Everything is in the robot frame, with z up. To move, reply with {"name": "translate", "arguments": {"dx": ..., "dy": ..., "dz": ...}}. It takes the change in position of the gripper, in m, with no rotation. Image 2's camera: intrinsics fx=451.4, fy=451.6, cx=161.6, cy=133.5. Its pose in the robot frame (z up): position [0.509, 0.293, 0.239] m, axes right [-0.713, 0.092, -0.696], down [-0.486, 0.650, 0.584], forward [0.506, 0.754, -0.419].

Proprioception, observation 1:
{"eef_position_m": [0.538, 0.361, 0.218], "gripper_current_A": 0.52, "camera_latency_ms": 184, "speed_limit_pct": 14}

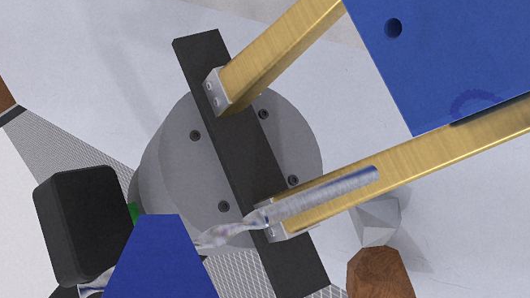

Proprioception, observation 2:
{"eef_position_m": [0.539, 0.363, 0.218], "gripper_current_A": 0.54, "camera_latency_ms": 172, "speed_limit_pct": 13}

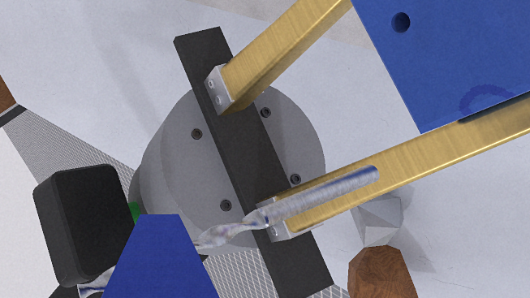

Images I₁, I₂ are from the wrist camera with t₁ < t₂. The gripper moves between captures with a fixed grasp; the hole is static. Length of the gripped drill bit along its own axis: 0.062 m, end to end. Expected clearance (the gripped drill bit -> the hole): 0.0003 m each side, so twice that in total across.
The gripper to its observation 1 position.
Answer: {"name": "translate", "arguments": {"dx": -0.001, "dy": -0.002, "dz": 0.000}}

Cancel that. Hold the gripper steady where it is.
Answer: {"name": "translate", "arguments": {"dx": 0.000, "dy": 0.000, "dz": 0.000}}
